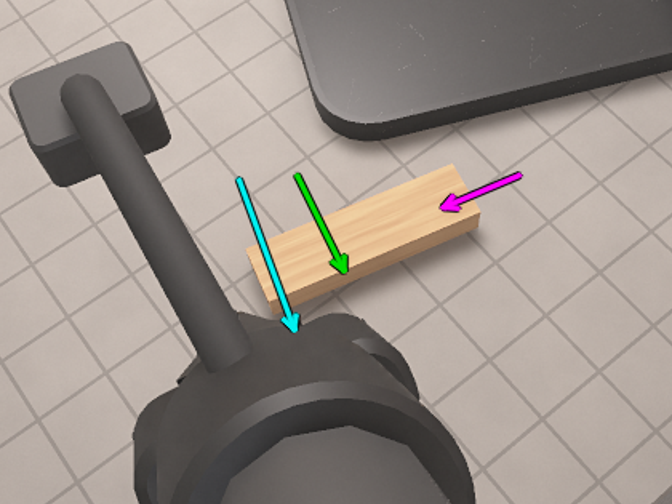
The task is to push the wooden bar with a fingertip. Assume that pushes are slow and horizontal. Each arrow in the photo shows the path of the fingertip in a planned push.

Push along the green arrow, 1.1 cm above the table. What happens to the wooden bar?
It slides, and turns counterclockwise by about 35° (seen from above).
